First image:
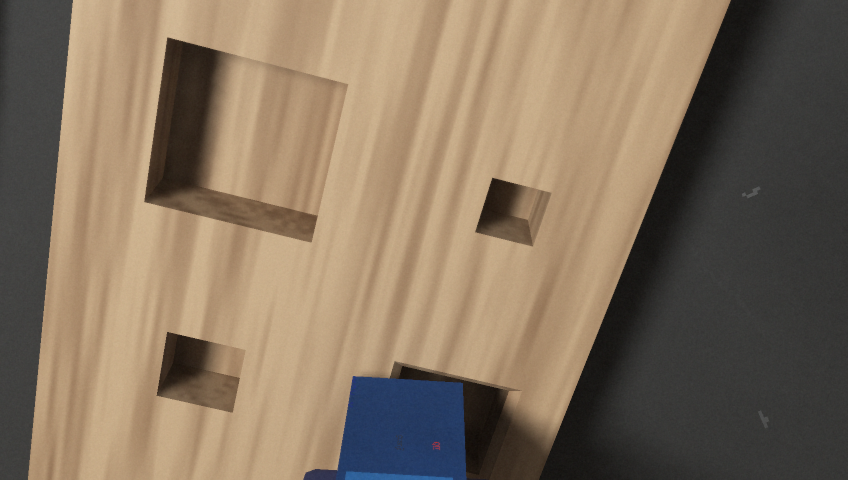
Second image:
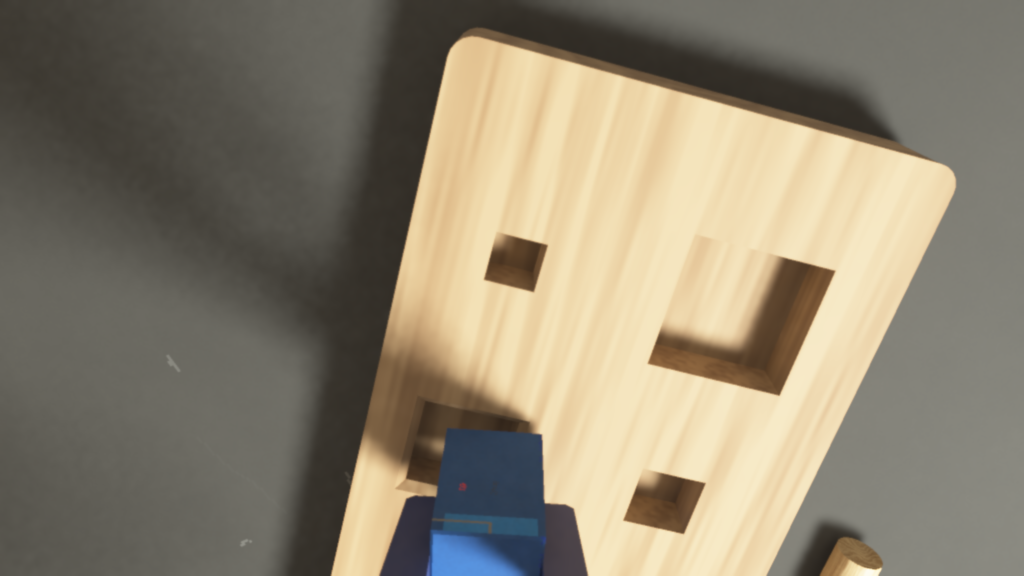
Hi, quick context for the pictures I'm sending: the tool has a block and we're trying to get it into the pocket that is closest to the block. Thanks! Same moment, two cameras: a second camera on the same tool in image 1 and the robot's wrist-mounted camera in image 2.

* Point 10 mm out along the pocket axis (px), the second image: (457, 482)
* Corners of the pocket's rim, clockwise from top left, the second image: (424, 405), (519, 427), (495, 504), (404, 484)
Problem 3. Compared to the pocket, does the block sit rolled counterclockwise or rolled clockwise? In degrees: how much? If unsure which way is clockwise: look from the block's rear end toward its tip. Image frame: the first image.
11.2° counterclockwise
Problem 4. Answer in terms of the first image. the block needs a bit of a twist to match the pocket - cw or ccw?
cw
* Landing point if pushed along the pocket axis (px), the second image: (492, 464)
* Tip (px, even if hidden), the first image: (405, 423)
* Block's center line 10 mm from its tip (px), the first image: (403, 454)
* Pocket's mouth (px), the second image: (460, 456)
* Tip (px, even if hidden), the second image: (492, 468)
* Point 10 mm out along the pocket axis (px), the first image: (441, 459)
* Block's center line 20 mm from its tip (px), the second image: (488, 527)
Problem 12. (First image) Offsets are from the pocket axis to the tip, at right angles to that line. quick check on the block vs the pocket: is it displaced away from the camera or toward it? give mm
toward the camera, 2 mm
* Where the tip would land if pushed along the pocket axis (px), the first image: (405, 418)
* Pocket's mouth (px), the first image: (441, 427)
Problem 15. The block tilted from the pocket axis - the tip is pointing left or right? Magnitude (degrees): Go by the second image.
0.2° right
